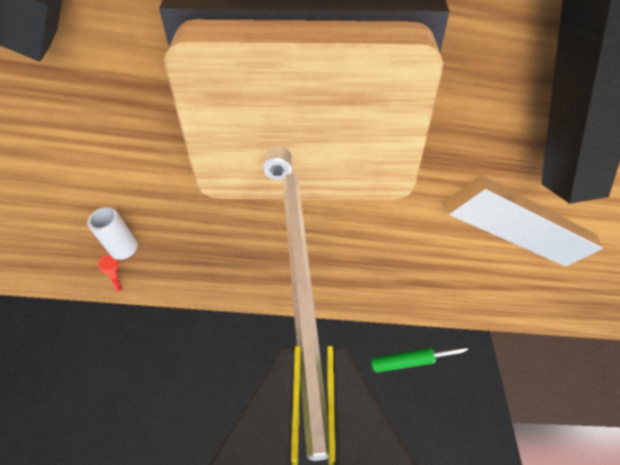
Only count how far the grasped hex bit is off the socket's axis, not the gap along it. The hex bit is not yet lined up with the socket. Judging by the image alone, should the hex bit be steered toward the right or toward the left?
Toward the left

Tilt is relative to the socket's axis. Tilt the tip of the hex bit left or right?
Right

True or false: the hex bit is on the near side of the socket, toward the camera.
True
